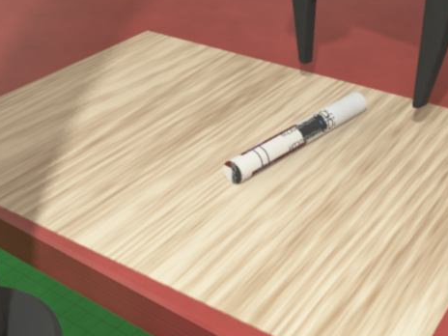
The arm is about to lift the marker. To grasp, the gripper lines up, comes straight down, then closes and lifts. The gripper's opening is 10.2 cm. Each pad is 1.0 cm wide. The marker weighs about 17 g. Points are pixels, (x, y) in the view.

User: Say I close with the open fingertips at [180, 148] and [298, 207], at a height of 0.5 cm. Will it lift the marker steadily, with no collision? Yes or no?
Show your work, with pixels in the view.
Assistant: Way in: clear.
The fingers overlap it by 1.1 cm from their tips.
Width at the pads: 1.5 cm
Once gripped, the pads press on it head-on.
Weight: about 17 g
Center of mass: [301, 133], 6.8 cm horizontally from the middle of where it's gripped
The pads can hold that.
Answer: Yes
